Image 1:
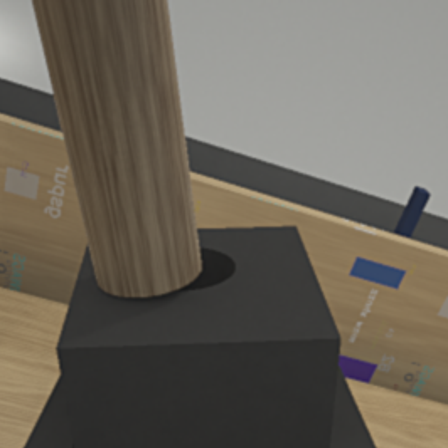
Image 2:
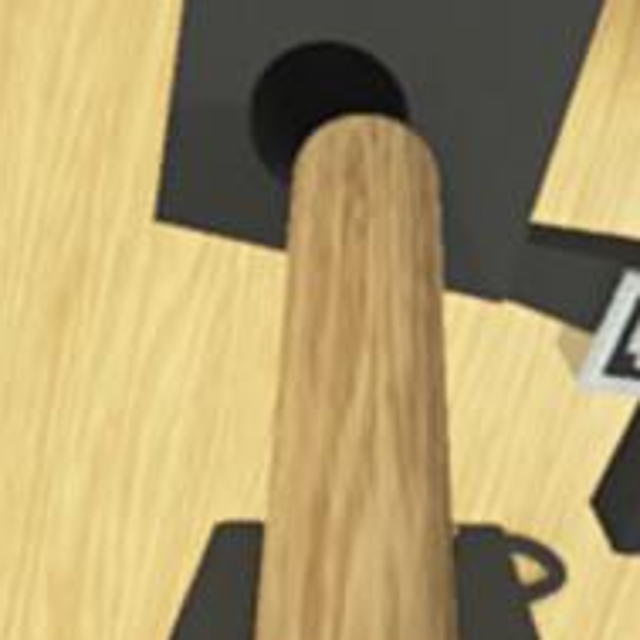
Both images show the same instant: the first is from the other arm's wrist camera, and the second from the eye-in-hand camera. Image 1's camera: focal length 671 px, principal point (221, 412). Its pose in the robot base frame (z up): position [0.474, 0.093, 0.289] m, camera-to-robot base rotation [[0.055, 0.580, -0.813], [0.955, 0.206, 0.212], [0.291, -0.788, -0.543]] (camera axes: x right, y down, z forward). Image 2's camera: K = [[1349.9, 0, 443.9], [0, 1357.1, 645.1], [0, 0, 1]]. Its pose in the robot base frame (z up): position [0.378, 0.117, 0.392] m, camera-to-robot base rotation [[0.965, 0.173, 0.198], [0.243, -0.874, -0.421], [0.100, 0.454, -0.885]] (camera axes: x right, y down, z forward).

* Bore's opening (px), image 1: (180, 267)
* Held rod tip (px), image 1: (149, 272)
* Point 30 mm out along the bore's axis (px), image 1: (168, 25)
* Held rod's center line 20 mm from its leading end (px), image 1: (121, 116)
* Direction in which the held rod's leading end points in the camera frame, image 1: [0.10, 0.79, 0.61]
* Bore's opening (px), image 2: (329, 124)
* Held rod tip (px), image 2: (366, 183)
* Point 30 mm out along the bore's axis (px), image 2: (314, 282)
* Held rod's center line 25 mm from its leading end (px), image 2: (363, 340)
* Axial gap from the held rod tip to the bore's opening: 1.5 mm
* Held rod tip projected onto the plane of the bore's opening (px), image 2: (366, 176)
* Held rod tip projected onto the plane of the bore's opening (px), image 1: (150, 282)

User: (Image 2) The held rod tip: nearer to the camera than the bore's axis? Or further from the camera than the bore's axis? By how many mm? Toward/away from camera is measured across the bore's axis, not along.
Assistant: 4.9 mm further

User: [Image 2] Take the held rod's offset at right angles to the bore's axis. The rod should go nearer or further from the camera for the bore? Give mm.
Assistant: Nearer, 4.9 mm.

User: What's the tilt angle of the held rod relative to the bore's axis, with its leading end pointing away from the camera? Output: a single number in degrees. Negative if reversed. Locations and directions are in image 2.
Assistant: -5

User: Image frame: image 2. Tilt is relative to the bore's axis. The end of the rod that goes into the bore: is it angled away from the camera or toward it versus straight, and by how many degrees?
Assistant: Toward the camera, 5°

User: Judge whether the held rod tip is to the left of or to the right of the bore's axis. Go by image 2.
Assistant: Right

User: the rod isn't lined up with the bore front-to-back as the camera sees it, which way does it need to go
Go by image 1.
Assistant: back, away from the camera

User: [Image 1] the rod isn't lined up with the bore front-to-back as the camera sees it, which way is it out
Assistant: forward, toward the camera
